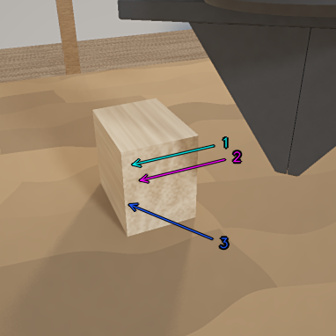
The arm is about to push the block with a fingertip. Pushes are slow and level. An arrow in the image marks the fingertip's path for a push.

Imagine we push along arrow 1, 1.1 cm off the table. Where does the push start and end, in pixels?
From (213, 145) to (132, 164)

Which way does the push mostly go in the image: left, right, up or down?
left

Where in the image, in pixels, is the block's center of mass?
(142, 162)

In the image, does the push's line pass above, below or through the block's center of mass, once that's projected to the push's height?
Above it

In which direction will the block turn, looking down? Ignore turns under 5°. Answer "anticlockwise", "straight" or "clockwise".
anticlockwise
